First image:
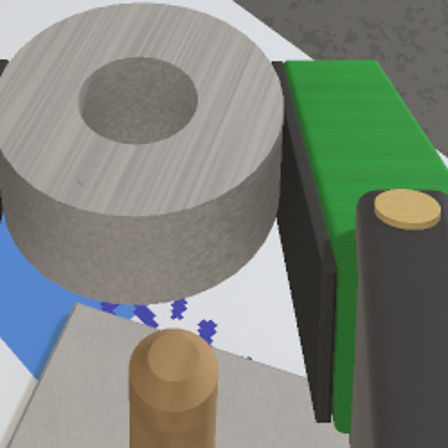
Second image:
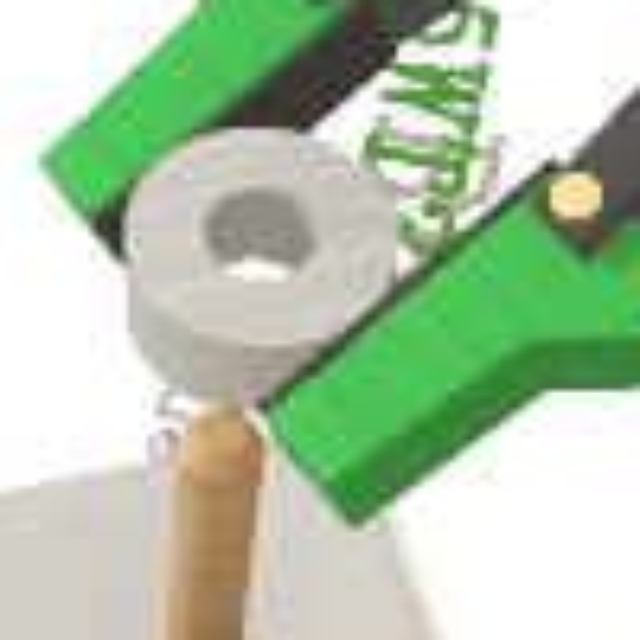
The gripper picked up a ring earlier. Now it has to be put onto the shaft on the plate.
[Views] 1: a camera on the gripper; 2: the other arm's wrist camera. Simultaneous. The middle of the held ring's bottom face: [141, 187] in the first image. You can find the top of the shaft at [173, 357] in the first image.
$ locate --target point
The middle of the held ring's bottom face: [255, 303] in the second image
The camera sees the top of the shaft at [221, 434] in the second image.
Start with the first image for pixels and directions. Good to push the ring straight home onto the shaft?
Not yet. Shift the ring 3.2 mm right. Then slide it straight on.
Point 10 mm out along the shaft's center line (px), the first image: [174, 297]
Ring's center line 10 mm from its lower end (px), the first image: [138, 108]
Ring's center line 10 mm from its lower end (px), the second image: [260, 240]
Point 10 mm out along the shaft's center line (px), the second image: [226, 379]
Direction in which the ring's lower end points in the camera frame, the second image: [-0.03, 0.61, 0.79]
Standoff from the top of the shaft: 26.2 mm
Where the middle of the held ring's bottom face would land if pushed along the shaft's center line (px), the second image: [240, 456]
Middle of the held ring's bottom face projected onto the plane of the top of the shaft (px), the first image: [142, 357]

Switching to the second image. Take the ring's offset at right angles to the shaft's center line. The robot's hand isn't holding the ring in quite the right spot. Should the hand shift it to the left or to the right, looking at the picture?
It should shift it to the left.

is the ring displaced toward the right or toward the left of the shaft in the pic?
toward the right
